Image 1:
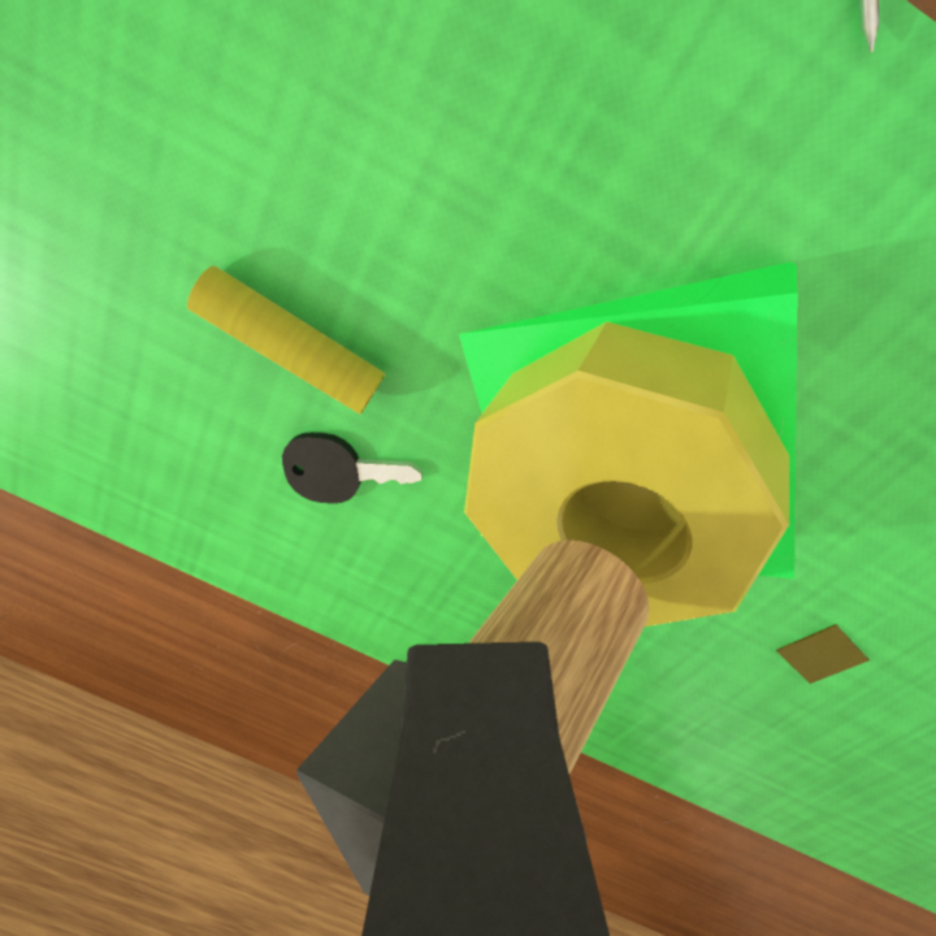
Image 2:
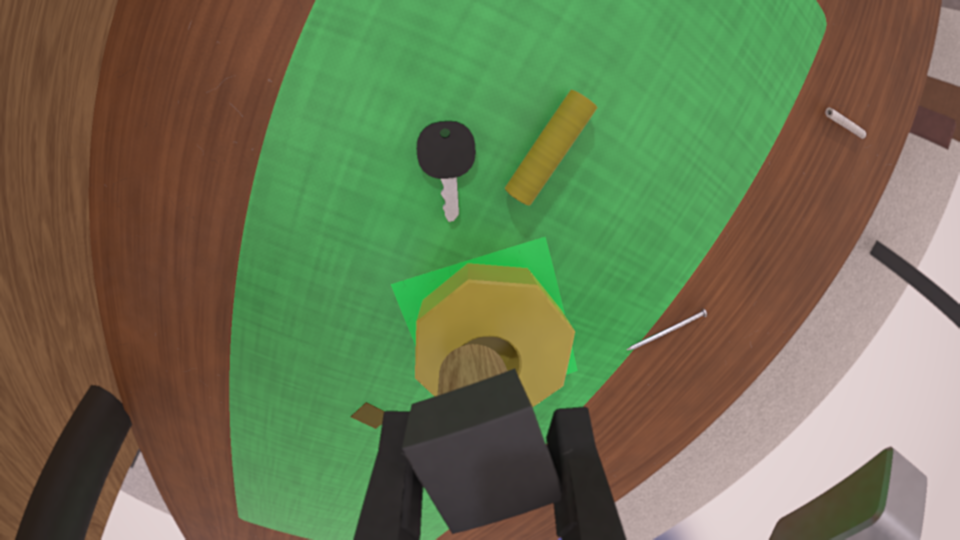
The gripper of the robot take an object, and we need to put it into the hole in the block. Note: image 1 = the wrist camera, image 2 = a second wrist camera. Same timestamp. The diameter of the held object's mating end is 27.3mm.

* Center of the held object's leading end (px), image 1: (588, 591)
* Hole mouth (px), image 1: (621, 534)
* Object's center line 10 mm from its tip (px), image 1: (569, 621)
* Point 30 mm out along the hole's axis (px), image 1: (589, 634)
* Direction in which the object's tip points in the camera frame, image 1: [0.54, -0.49, 0.69]
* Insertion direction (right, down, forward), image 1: [0.39, -0.56, 0.73]
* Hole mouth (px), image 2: (487, 366)
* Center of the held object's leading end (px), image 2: (472, 376)
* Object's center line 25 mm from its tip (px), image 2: (477, 403)
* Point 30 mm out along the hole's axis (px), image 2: (492, 406)
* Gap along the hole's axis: 13.6 mm
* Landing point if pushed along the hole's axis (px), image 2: (472, 359)
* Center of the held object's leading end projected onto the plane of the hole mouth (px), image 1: (602, 551)
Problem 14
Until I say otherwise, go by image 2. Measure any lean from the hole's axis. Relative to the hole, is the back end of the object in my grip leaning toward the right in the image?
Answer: Yes
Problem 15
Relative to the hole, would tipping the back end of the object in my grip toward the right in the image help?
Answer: No
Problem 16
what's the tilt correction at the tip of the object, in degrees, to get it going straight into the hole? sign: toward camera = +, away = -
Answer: +9°
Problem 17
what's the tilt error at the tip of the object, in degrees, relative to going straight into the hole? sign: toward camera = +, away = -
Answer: -9°
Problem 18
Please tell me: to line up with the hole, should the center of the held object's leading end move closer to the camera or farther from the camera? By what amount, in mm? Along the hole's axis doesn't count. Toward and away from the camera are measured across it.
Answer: 4.0 mm farther
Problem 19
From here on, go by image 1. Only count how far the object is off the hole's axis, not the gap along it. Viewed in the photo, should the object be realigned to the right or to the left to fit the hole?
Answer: Right
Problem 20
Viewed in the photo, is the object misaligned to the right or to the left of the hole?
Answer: Left
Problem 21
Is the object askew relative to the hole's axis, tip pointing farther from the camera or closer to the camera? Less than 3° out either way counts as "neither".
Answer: neither
